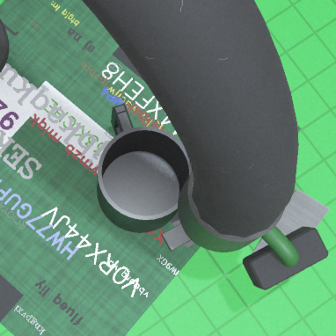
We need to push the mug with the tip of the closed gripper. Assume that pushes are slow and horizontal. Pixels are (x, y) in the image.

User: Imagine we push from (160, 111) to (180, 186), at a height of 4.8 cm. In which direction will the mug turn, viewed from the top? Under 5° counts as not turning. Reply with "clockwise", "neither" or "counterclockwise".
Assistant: clockwise
